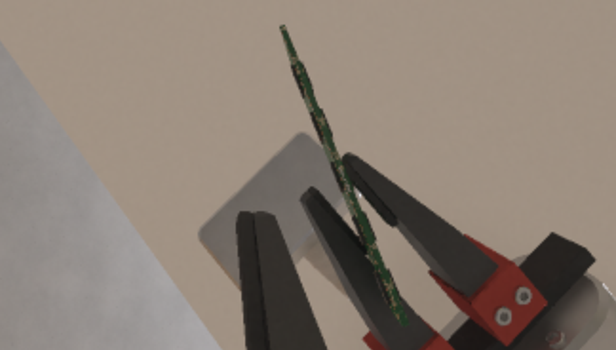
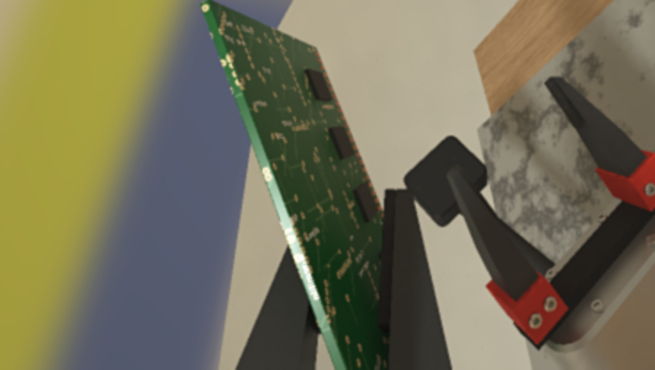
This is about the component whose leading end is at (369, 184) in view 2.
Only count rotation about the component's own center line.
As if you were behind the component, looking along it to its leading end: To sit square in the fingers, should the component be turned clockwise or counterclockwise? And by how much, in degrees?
23 deg clockwise
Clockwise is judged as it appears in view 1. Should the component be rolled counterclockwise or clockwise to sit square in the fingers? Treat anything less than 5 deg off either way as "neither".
Counterclockwise
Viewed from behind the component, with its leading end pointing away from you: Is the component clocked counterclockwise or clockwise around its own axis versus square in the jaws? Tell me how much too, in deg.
23 deg counterclockwise
